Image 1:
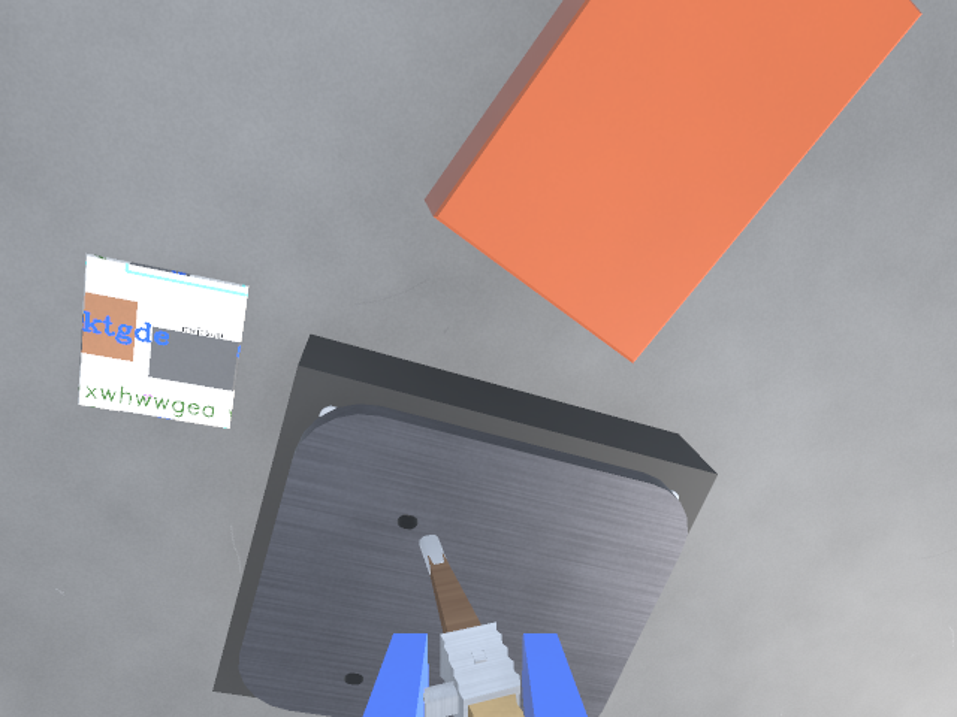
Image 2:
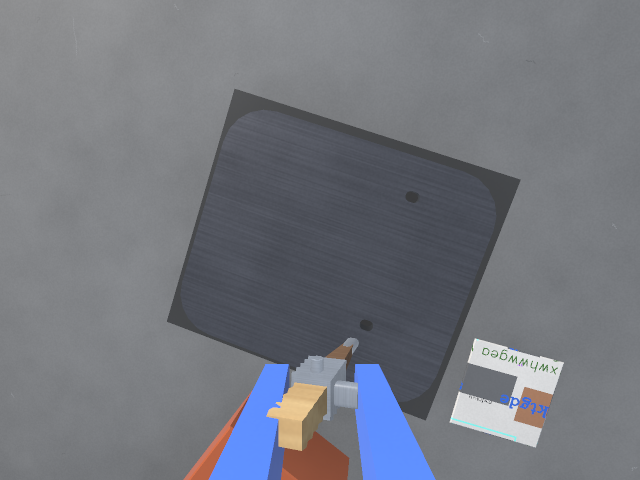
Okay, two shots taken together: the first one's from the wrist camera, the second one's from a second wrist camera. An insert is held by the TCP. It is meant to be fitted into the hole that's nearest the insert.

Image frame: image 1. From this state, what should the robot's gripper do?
Swing the insert's tail end 9° left and 3° closer to the camera, pivoting on its tip. Twist it 18° clockwise, as seen from its tail end. Move the insert 4.3 mm left and 2.2 mm farther from the camera. Then slide it straight in.
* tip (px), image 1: [428, 540]
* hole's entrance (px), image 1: [407, 522]
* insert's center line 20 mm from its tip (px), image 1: [453, 608]
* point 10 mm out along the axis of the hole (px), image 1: [408, 548]
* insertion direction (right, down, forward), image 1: [-0.12, -0.34, 0.93]
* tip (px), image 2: [352, 342]
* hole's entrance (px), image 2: [366, 325]
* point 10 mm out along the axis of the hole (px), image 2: [365, 334]
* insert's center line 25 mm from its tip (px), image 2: [332, 369]
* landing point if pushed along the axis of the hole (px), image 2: [354, 331]
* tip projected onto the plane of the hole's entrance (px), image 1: [425, 511]
